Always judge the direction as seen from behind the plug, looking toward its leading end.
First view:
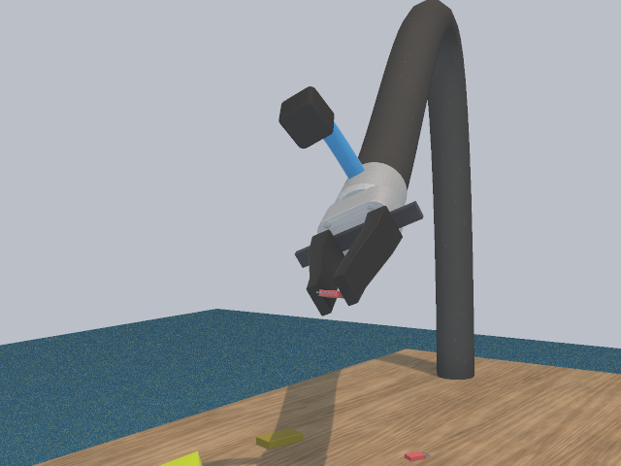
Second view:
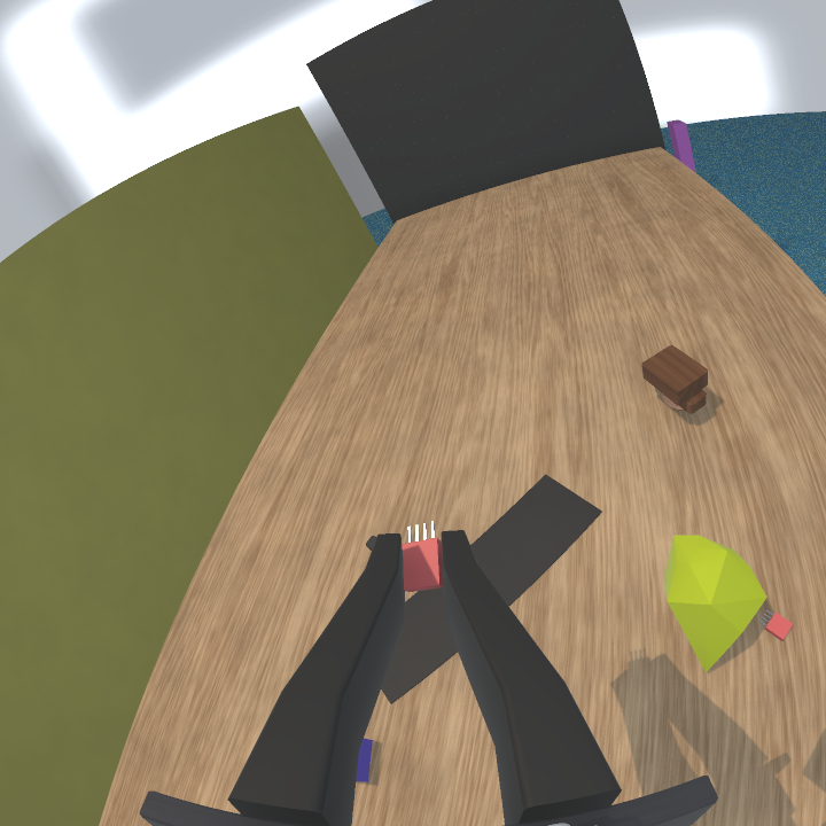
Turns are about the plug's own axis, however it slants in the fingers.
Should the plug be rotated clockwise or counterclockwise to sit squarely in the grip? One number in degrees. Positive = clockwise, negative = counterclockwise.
22
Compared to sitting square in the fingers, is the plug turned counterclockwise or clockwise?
Counterclockwise
